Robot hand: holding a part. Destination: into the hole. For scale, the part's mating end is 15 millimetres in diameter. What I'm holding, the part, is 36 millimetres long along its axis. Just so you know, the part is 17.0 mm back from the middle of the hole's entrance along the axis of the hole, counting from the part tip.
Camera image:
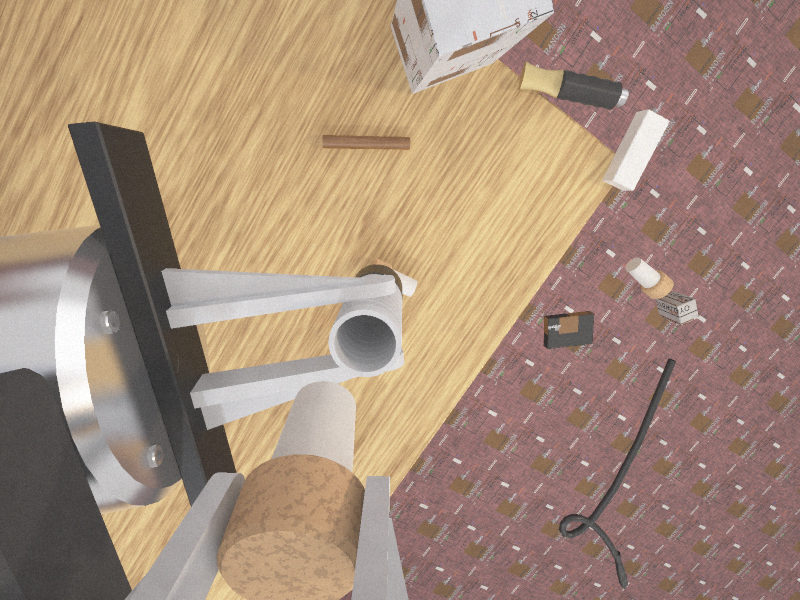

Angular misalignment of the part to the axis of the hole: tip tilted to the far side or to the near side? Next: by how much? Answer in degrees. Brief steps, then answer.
If it were straight, the part would be seen about 33° from end-on
It's seen about 42° from end-on
Its rear end leans 42 - 33 = 9° to the far side, so its tip points to the near side
Answer: 9° to the near side

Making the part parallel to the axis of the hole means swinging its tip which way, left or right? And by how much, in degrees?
4° right

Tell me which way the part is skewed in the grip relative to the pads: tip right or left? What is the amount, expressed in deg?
1° left

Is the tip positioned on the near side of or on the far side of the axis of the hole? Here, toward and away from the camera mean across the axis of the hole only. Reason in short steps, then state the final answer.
Tip at (325, 405), hole at (365, 344)
Gap along the axis ≈ 17.0 mm
Pushed straight in, it lands at (337, 369)
Its miss has a component of 32.1 px to the far side
Scale that way ≈ 3.54 px/mm
Offset = 32.1 / 3.54 = 9.1 mm
Answer: Far side
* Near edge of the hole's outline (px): (373, 316)
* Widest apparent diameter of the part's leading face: 62 px
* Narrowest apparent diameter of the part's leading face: 47 px
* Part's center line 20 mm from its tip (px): (308, 482)
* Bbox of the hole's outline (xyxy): [334, 315, 396, 372]
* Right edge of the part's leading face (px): (355, 412)
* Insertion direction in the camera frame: [0.01, -0.30, 0.95]
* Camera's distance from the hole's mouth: 10.7 cm
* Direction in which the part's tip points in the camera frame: [-0.01, -0.45, 0.89]
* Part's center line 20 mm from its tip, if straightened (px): (304, 468)
